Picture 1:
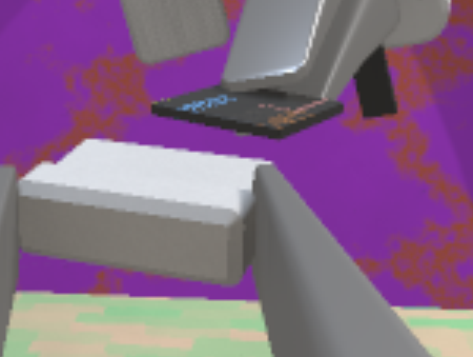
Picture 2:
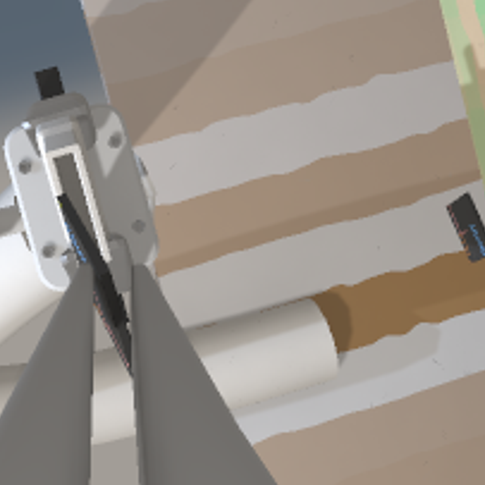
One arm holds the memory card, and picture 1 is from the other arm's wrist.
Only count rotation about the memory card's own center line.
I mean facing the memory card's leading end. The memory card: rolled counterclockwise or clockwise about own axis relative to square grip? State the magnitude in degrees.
15° clockwise
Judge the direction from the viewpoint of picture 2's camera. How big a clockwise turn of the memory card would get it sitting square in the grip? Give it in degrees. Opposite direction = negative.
15
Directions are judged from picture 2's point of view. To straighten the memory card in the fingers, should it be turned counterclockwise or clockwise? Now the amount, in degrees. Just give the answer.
15° clockwise
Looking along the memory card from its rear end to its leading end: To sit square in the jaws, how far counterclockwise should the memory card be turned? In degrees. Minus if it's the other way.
-15
